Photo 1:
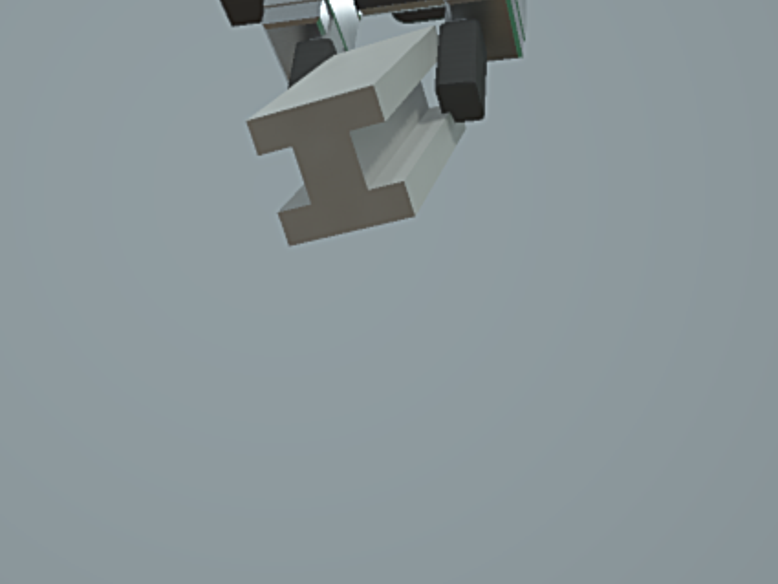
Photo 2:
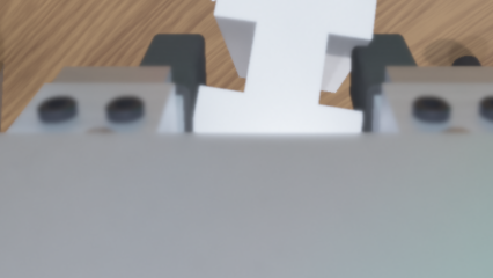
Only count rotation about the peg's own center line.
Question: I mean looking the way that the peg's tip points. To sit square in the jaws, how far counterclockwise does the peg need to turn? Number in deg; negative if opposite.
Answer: 9
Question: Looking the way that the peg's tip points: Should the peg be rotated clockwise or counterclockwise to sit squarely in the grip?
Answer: Counterclockwise
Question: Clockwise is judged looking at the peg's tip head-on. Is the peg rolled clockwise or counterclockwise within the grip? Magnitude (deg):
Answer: Counterclockwise, 9 degrees
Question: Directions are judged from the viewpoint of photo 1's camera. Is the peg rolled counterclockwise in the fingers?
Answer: Yes
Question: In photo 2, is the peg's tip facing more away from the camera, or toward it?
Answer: Away
